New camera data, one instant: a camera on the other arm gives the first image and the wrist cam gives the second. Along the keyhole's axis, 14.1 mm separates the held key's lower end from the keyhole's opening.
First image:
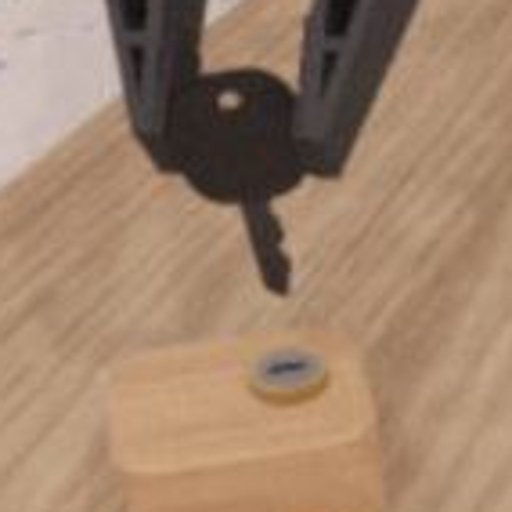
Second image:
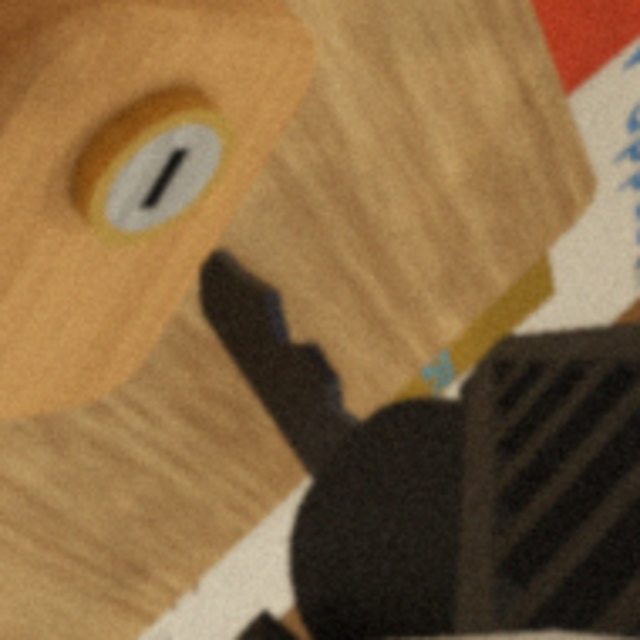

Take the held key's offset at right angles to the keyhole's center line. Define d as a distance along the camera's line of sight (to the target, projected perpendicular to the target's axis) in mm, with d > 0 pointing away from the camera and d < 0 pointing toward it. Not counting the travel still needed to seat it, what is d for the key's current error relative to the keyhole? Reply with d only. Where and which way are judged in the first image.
6.2
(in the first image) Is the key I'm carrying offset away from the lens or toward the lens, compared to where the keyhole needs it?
It's offset away from the lens.
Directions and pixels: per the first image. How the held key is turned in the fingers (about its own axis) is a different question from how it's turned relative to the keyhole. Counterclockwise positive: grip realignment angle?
-17°
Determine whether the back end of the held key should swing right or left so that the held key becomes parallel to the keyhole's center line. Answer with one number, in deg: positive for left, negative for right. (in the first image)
-5
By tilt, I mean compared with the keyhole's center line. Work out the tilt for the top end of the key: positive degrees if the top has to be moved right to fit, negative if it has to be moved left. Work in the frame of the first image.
+5°
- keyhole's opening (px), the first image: (287, 367)
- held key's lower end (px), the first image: (284, 293)
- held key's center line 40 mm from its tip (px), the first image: (232, 110)
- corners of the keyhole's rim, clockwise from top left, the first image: (267, 366), (304, 361), (306, 368), (269, 373)
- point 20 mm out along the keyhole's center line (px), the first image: (272, 286)
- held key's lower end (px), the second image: (213, 258)
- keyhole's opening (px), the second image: (164, 178)
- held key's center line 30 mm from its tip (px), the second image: (399, 529)
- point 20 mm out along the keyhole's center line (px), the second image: (282, 316)
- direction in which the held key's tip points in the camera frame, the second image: [-0.56, -0.62, 0.55]
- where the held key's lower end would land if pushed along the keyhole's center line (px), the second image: (129, 160)
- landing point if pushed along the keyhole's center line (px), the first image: (294, 349)
